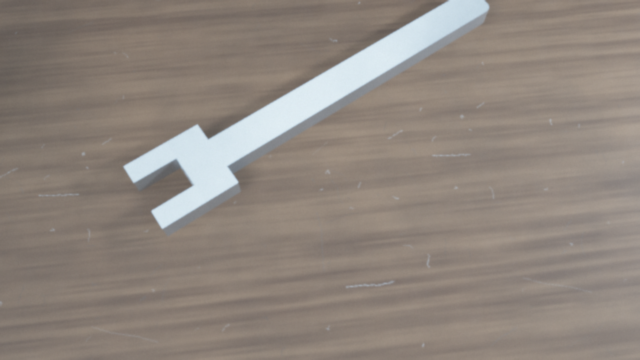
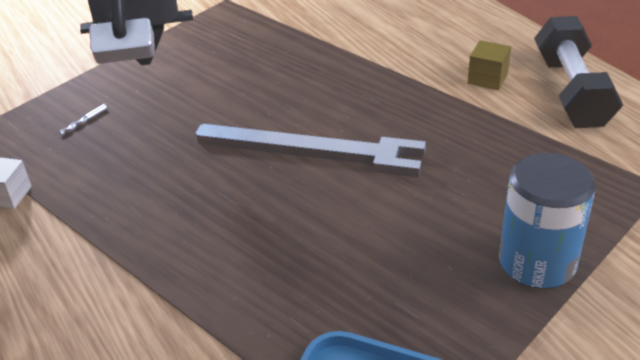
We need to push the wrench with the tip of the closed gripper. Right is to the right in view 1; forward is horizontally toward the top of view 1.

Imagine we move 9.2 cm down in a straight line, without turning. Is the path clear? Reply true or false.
false
